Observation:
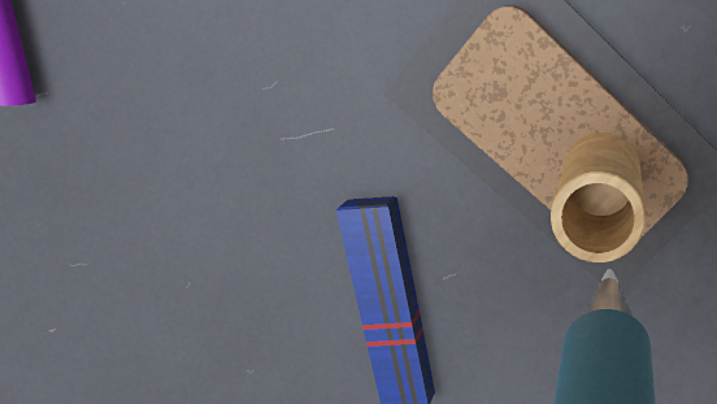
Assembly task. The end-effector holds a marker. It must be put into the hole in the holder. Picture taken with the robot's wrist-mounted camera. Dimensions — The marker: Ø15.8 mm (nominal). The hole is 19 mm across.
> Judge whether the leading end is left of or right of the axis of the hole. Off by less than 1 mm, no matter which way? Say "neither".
Right
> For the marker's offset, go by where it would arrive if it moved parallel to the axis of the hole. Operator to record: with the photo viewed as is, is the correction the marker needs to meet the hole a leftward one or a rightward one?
Leftward
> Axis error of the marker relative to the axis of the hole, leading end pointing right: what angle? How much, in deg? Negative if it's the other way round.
0
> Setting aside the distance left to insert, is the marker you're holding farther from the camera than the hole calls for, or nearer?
Farther
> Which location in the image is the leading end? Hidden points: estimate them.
(609, 272)
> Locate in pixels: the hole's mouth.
(597, 218)
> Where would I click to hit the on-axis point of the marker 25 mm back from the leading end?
(607, 319)
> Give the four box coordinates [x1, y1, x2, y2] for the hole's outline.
[561, 183, 634, 252]
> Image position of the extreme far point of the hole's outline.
(595, 253)
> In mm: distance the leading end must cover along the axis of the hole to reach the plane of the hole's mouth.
30.6 mm
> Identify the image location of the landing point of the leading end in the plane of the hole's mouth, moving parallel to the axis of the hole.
(611, 229)
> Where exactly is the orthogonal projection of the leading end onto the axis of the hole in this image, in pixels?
(594, 260)
